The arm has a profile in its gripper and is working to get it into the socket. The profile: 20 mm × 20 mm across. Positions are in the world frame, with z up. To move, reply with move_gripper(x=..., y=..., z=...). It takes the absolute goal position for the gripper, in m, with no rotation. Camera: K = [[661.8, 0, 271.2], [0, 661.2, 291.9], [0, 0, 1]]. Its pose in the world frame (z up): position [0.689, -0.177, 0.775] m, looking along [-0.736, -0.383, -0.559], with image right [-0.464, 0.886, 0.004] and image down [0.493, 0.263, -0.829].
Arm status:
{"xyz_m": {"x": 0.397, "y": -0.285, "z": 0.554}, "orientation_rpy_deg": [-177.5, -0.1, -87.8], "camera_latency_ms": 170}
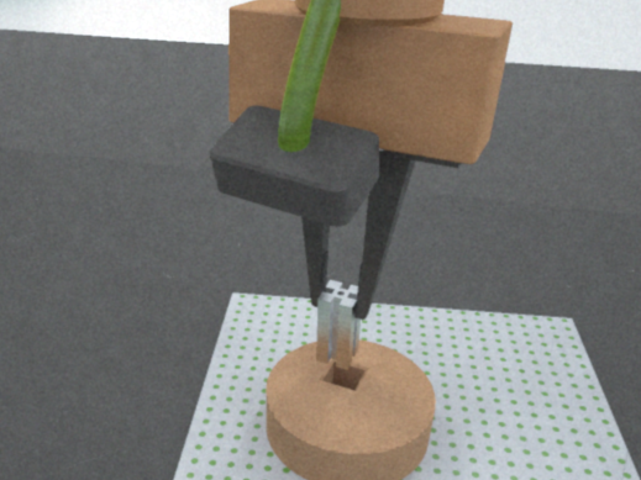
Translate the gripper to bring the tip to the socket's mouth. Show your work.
Now at {"x": 0.397, "y": -0.285, "z": 0.554}
Move by {"x": 0.000, "y": 0.005, "z": -0.013}
x: 0.397 + 0.000 = 0.397
y: -0.285 + 0.005 = -0.280
z: 0.554 - 0.013 = 0.541
Answer: move_gripper(x=0.397, y=-0.280, z=0.541)

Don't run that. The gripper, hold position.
move_gripper(x=0.397, y=-0.285, z=0.554)
